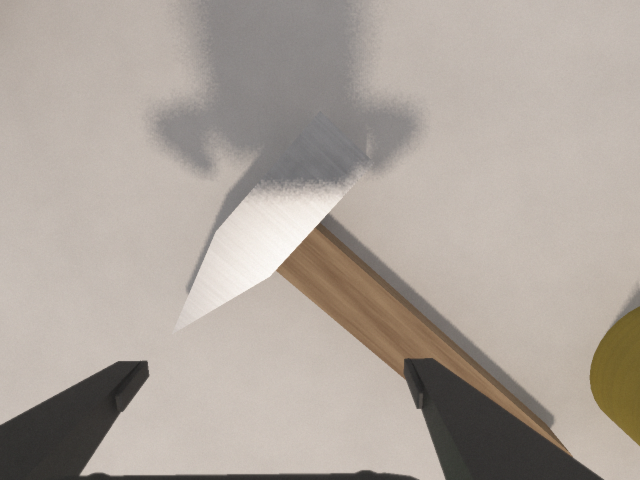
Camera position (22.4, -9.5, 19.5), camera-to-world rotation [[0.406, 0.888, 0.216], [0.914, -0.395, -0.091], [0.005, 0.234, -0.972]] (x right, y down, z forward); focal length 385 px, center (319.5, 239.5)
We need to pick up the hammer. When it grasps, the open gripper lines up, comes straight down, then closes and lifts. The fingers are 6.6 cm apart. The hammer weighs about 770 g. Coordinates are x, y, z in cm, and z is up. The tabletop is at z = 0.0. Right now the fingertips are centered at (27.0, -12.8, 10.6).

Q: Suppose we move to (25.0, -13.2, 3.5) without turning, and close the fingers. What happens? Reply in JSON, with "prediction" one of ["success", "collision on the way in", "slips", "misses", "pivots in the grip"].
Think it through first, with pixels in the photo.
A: Open fingertips: (188, 242) and (342, 241)
Their height above the table: 3.5 cm
Way in: clear.
Between the pads: nothing. They close 0.4 cm short of it.
Answer: {"prediction": "misses"}

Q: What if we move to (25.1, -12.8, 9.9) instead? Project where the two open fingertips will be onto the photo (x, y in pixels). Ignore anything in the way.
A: (124, 297) and (373, 295)
